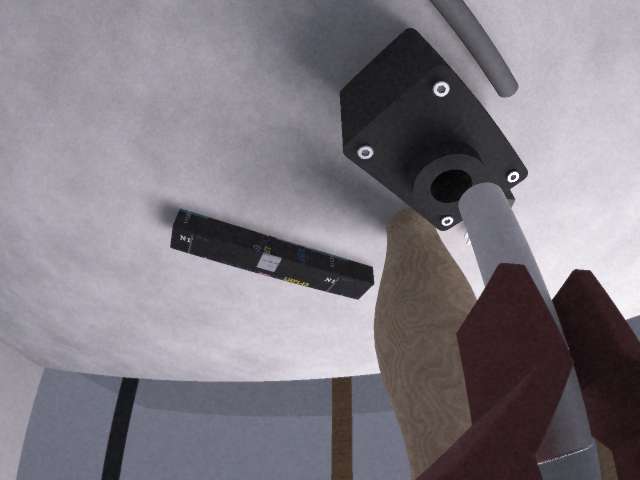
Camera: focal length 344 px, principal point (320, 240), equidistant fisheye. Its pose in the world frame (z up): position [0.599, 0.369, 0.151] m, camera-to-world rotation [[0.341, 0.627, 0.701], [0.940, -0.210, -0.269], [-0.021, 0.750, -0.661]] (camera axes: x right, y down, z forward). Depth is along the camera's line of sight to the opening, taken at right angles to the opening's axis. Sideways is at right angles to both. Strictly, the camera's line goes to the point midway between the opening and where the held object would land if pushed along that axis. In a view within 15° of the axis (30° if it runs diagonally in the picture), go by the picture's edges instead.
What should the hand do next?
Shift the held tube 6 mm to the left and 3 mm away from the viewer. Then slide it straight in.

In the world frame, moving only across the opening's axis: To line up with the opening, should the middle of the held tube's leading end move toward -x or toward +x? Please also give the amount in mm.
+x, 4 mm

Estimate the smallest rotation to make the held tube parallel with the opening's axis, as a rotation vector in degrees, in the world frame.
[0, 1, 0]

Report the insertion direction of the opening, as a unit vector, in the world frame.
[0.00, 0.00, -1.00]

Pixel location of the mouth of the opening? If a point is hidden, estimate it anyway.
(451, 186)

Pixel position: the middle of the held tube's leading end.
(481, 201)

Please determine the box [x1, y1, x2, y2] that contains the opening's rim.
[430, 169, 472, 202]

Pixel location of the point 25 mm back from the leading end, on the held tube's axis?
(511, 278)

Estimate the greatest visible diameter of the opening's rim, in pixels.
43 px

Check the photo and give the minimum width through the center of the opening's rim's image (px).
32 px

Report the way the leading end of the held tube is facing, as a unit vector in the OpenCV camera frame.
[0.03, -0.74, 0.67]

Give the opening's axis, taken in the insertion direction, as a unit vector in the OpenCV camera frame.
[0.02, -0.75, 0.66]

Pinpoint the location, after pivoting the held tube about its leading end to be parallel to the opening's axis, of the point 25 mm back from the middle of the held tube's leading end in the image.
(511, 279)

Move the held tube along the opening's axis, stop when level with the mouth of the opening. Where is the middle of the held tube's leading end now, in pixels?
(467, 171)

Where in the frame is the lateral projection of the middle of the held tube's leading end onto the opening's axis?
(463, 217)

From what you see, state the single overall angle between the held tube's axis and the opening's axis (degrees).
1°
